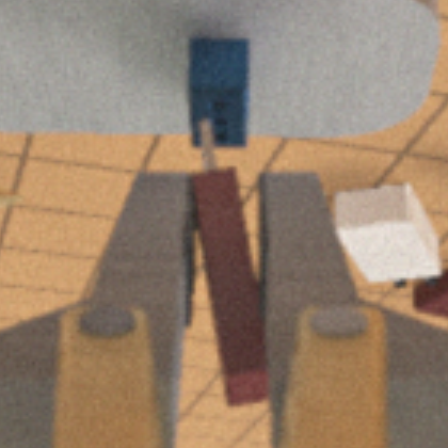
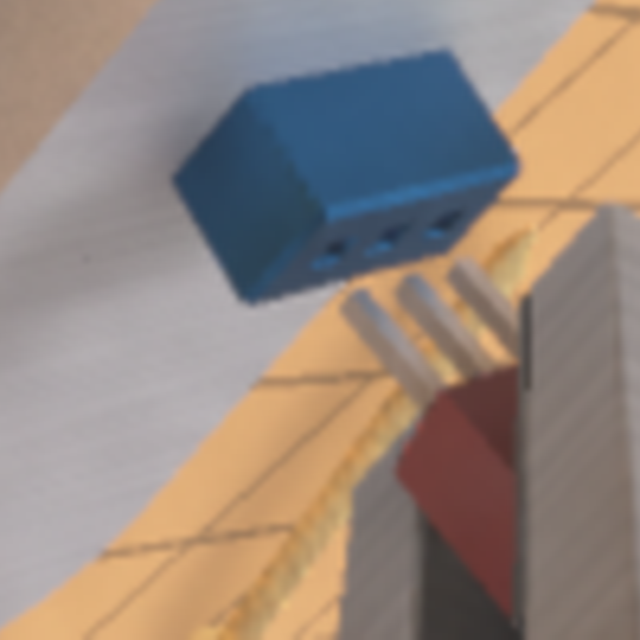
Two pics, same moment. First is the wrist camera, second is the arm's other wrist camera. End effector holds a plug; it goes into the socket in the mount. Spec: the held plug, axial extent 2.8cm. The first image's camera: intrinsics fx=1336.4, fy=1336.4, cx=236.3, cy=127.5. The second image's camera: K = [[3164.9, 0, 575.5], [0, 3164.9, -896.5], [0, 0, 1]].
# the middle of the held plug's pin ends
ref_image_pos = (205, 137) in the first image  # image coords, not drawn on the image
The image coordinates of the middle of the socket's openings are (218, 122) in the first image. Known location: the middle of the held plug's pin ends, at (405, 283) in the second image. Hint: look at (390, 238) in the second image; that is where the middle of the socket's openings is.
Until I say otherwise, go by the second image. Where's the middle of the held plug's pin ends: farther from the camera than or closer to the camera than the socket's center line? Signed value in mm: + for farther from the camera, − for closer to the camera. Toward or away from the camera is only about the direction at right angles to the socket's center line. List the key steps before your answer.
The second image: tip at (405, 283), socket at (390, 238)
The first image: tip at (205, 137), socket at (218, 122)
Let g be the gap along the axis, d the offset away from the second image's camera, and s the offset to the right in the second image
s ≈ -0.4 mm
In the second image it looks 1.9 mm out along the axis: 0.95 g + 0.3 d = 1.9
In the first image it looks -1.4 mm across the axis (right is positive): -0.61 d + 0.79 s = -1.4
Solving: g = 1.4 mm, d = 1.8 mm
=> 1.8
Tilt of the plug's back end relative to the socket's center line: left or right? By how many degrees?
Right, 9 degrees
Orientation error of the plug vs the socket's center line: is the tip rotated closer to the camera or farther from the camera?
Farther
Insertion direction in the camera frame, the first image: [0.02, -0.88, 0.47]
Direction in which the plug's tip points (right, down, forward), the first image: [-0.16, -0.88, 0.45]
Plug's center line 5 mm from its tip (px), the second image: (478, 368)
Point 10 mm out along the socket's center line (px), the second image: (515, 444)
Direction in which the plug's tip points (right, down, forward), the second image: [-0.65, -0.51, 0.56]
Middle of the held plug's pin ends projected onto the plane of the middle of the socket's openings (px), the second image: (388, 255)
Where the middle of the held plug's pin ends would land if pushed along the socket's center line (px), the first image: (205, 126)
